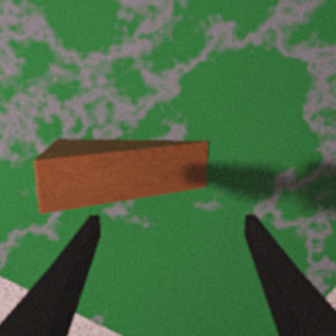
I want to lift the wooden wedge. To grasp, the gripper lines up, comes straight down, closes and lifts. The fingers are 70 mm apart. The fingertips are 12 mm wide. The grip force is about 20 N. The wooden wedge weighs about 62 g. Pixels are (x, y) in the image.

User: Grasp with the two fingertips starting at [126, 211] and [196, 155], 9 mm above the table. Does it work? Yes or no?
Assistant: No
